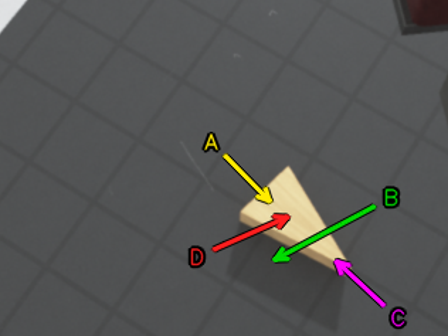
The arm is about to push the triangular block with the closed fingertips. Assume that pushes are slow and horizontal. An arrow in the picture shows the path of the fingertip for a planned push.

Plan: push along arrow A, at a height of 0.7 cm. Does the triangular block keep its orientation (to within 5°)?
Yes
